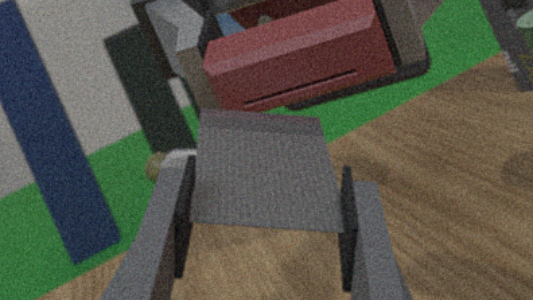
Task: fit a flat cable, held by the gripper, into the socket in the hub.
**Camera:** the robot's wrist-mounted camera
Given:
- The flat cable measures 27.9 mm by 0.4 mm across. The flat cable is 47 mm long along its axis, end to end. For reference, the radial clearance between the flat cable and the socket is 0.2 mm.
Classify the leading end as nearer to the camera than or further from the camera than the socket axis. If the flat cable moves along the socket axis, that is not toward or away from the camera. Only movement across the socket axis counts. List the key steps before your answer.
Leading end at (259, 113), socket at (298, 88)
Gap along the axis ≈ 5.9 mm
Pushed straight in, it lands at (260, 100)
Its miss has a component of 14.1 px further from the camera
Scale that way ≈ 3.66 px/mm
Offset = 14.1 / 3.66 = 3.9 mm
Answer: Further
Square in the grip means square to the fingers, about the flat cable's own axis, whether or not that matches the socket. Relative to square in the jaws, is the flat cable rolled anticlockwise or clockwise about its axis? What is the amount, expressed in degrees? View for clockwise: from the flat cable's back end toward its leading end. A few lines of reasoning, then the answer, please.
Across its leading end, its midline runs from (203, 109) to (315, 117)
Square in the fingers, that would run from (203, 111) to (315, 115)
So it's rolled about 3° clockwise
Answer: Clockwise, 3°
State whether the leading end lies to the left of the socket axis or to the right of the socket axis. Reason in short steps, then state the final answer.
Leading end at (259, 113), socket at (298, 88)
Gap along the axis ≈ 5.9 mm
Pushed straight in, it lands at (260, 100)
Its miss has a component of 37.4 px to the left
Scale that way ≈ 4.14 px/mm
Offset = 37.4 / 4.14 = 9.0 mm
Answer: Left
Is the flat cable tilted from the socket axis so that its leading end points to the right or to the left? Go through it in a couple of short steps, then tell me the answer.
Leading end at (259, 113)
30 mm back along its center line: (266, 177)
If it were straight, that would be at (252, 195)
The difference has a component of 12.8 px to the right
At about 5.14 px/mm, that's 12.8 / 5.14 = 2.5 mm
Its back end leans asin(2.5 / 30) = 5° that way, so its leading end points to the left
Answer: Left
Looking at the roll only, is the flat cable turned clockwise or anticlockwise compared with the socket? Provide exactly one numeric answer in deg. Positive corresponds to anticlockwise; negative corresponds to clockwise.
-26
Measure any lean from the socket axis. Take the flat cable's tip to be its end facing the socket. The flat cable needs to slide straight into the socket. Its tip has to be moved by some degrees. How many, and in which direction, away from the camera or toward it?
8 degrees, toward the camera.
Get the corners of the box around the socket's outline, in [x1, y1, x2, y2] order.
[244, 70, 354, 106]
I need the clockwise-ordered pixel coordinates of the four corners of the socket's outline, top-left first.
(244, 102), (353, 70), (354, 73), (245, 106)
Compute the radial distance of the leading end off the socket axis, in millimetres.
9.8 mm
